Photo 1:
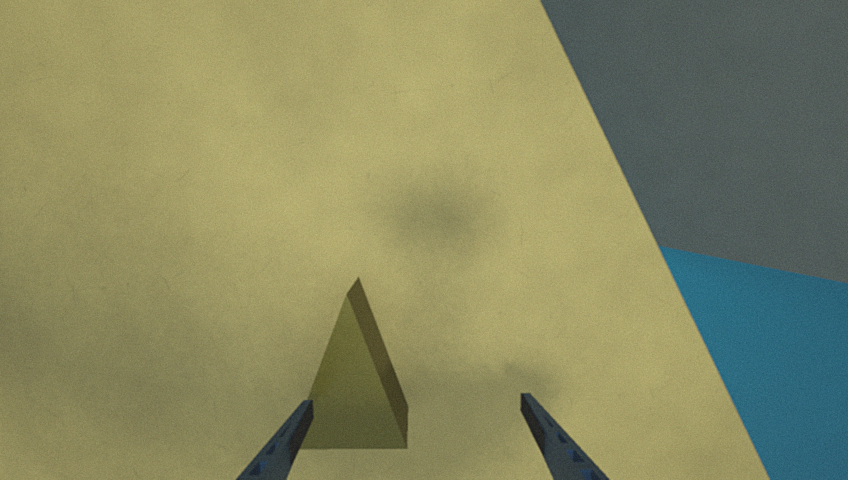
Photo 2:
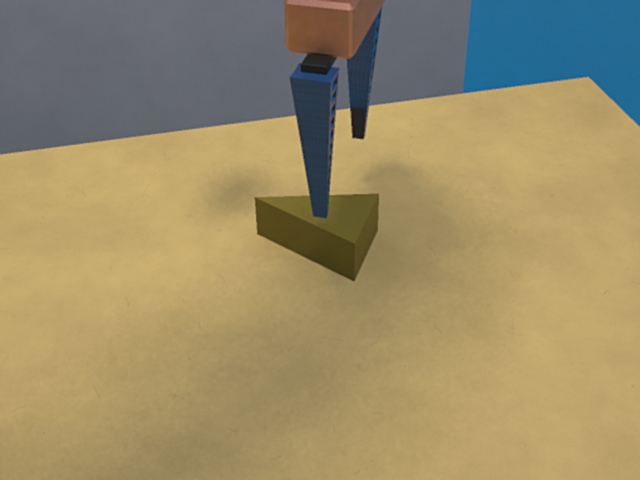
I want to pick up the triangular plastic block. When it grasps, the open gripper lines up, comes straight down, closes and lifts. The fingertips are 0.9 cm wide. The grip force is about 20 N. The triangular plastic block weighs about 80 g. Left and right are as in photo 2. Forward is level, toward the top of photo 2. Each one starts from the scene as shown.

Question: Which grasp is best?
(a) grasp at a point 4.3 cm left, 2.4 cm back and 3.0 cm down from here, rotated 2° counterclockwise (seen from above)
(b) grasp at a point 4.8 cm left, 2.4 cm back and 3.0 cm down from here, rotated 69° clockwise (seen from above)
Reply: (a)

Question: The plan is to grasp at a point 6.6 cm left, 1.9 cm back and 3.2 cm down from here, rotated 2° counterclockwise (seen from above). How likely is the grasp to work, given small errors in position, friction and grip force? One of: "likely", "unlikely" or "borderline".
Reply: borderline

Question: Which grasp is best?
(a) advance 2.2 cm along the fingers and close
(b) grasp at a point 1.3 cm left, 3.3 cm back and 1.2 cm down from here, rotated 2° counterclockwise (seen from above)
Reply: (b)

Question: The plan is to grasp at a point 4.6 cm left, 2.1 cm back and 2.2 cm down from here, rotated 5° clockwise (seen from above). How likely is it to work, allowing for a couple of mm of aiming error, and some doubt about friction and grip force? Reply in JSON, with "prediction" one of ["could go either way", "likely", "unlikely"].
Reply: {"prediction": "likely"}

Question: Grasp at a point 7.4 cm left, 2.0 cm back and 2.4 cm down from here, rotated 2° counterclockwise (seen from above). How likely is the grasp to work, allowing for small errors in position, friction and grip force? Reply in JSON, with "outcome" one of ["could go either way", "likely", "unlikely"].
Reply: {"outcome": "unlikely"}

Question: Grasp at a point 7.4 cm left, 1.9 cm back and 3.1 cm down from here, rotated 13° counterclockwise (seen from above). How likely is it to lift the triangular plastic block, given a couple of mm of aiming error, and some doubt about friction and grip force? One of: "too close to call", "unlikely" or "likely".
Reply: unlikely

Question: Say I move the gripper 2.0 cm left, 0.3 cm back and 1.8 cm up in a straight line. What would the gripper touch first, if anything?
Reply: Nothing

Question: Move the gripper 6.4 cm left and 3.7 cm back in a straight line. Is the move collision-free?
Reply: Yes.

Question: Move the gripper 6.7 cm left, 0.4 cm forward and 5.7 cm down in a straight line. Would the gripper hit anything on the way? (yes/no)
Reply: yes
